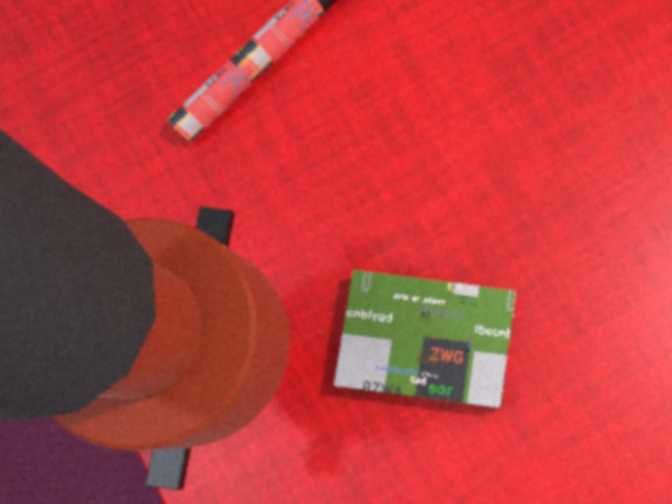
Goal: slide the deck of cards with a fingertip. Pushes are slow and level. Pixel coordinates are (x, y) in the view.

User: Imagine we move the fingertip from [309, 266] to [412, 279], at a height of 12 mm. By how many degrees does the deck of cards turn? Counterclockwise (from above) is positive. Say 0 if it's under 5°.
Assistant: -21
